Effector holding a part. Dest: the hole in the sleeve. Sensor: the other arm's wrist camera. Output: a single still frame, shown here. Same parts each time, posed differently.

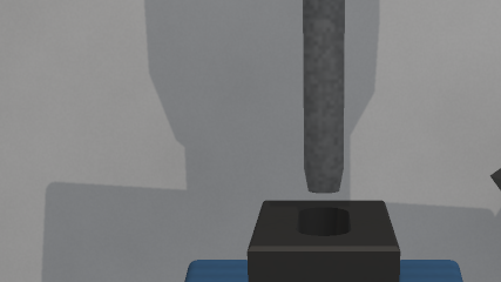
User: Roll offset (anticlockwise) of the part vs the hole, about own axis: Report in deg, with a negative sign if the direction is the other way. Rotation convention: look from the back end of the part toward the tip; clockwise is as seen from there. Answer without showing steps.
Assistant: 0

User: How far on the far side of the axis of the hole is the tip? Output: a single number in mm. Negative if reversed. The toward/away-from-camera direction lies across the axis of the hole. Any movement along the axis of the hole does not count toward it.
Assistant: 0
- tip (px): (323, 184)
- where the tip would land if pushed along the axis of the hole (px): (323, 220)
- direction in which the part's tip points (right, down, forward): [0.00, 0.94, 0.35]
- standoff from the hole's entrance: 4 mm

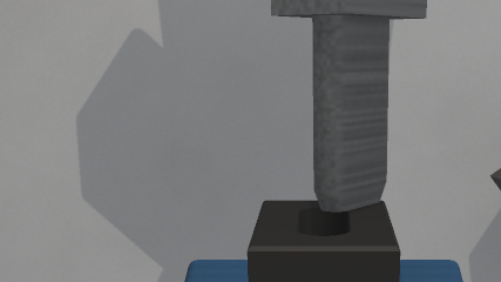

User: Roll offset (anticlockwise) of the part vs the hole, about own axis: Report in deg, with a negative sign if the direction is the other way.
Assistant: -34

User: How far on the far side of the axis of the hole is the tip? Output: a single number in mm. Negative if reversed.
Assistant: 7
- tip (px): (351, 205)
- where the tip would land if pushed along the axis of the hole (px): (351, 208)
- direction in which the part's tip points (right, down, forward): [0.00, 0.95, 0.31]
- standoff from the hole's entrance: 0 mm

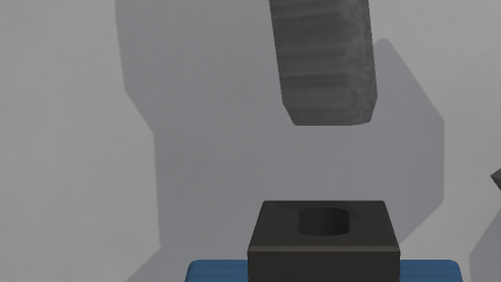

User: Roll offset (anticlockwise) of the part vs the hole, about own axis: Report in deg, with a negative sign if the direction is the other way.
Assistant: 43

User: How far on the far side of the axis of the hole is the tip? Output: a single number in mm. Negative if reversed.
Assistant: -3
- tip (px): (331, 122)
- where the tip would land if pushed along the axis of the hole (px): (330, 227)
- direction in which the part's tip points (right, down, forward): [0.12, 0.93, 0.35]
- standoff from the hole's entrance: 11 mm

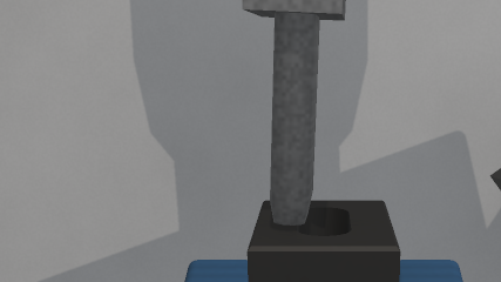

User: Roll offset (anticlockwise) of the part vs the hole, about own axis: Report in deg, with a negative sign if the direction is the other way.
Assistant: -2

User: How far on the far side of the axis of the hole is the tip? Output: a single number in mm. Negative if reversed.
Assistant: 0
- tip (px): (291, 216)
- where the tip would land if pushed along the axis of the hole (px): (291, 221)
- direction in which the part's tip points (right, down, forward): [-0.04, 0.95, 0.31]
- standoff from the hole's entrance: 1 mm

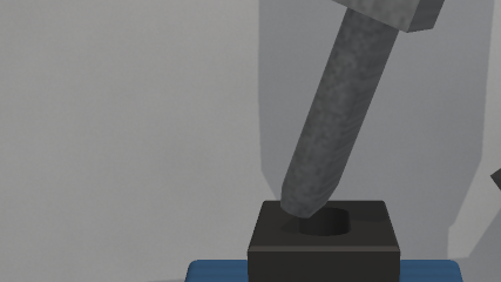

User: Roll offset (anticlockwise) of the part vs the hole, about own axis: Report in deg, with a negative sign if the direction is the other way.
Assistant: -14

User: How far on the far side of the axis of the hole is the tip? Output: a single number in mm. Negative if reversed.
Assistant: -2
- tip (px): (303, 204)
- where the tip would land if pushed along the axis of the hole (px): (304, 225)
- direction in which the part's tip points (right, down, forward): [-0.36, 0.84, 0.41]
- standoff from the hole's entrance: 2 mm

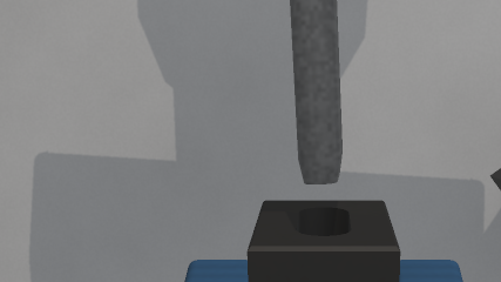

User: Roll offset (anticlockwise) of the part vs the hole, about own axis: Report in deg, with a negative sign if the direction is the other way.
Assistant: -3

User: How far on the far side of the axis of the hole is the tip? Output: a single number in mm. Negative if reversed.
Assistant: -6
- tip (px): (322, 178)
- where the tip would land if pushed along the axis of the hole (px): (322, 232)
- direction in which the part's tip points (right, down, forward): [0.05, 0.96, 0.28]
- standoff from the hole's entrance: 6 mm
